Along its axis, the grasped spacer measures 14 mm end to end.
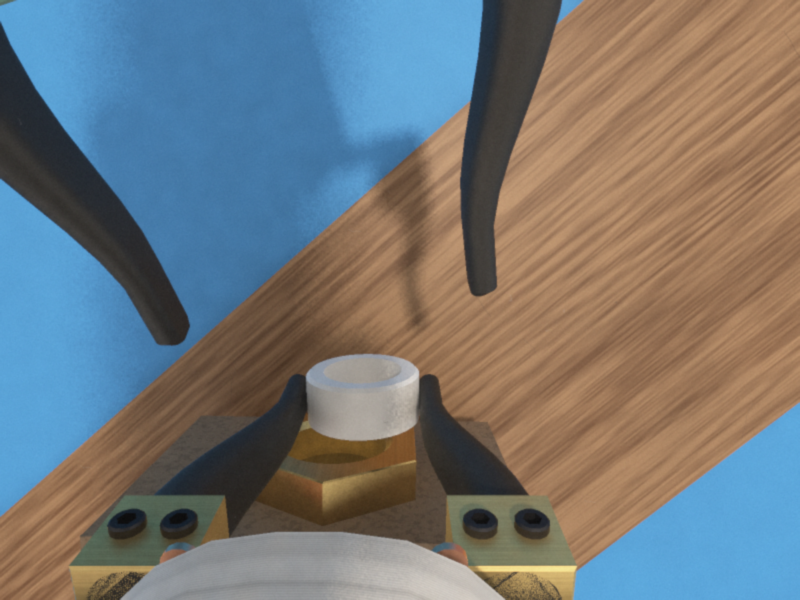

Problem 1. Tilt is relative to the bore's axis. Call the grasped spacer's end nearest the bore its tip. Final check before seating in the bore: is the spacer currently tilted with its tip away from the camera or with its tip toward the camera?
It is tilted with its tip 2.6° away from the camera.
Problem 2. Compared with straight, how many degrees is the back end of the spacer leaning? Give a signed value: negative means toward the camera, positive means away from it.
-2.6°
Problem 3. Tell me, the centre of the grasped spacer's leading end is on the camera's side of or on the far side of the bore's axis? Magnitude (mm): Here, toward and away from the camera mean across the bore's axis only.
Camera's side, 15.1 mm
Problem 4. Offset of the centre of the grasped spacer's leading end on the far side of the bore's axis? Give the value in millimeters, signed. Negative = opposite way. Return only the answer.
-15.1
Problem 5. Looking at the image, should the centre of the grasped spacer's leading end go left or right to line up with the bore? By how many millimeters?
Left, 8.9 mm
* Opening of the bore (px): x=335, y=438
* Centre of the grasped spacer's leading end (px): x=364, y=415
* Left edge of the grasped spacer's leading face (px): x=308, y=418
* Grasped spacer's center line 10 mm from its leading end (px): x=363, y=383
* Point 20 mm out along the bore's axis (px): x=335, y=379
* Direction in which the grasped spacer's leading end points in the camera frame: [0.01, 0.98, 0.20]
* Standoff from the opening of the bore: 13.5 mm
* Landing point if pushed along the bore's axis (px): x=363, y=458
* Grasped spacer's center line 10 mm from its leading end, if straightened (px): x=364, y=383
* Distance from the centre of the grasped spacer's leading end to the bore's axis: 17.5 mm
